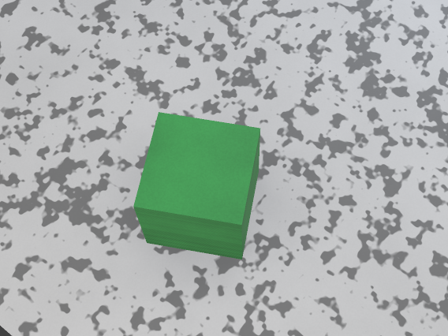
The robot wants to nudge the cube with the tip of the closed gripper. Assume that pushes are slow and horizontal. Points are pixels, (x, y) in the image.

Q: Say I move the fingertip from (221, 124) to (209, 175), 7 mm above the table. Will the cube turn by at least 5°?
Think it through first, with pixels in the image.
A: In the image, it goes mostly down.
The center of mass is at (201, 187). Projected to the push's height, it's at (203, 201).
The push's line passes through the center of mass.
Pushing down, through the center of mass, slides it with almost no turn.
Answer: No.
